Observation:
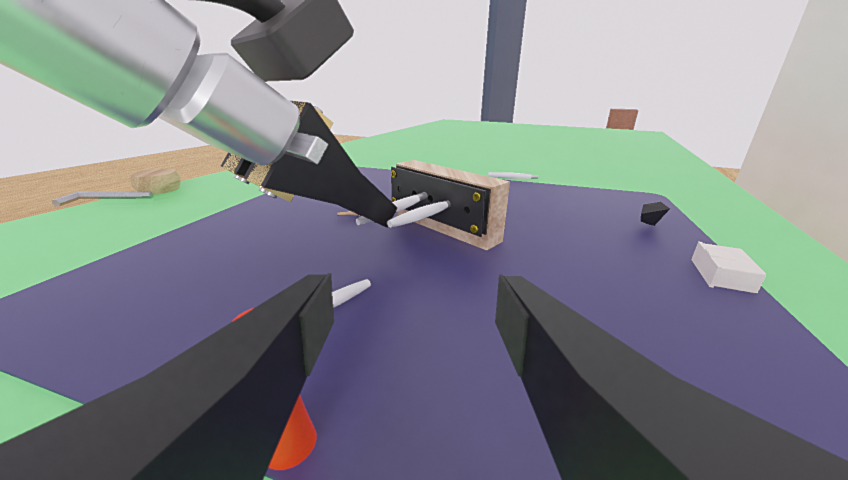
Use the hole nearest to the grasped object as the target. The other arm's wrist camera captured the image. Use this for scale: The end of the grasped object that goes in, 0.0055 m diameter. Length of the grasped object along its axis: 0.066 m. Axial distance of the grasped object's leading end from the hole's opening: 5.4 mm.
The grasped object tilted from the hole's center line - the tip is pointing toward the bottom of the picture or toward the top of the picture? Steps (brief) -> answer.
Tip at [425, 195]
50 mm back along its center line: [376, 214]
If it were straight, that would be at [376, 209]
The difference has a component of 4.7 px toward the bottom of the picture
At about 1.4 px/mm, that's 4.7 / 1.4 = 3.4 mm
Its tail end leans asin(3.4 / 50) = 4° that way, so its tip points toward the top of the picture
Answer: up

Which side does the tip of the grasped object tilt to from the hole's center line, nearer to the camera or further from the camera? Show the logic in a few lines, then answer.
Tip at [425, 195]
50 mm back along its center line: [376, 214]
If it were straight, that would be at [376, 209]
The difference has a component of 1.9 px further from the camera
At about 0.79 px/mm, that's 1.9 / 0.79 = 2.4 mm
Its tail end leans asin(2.4 / 50) = 3° that way, so its tip points nearer to the camera
Answer: nearer
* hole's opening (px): [430, 198]
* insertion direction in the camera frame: [0.70, -0.29, 0.65]
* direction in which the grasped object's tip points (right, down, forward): [0.71, -0.36, 0.60]
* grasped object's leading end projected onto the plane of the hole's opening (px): [429, 193]
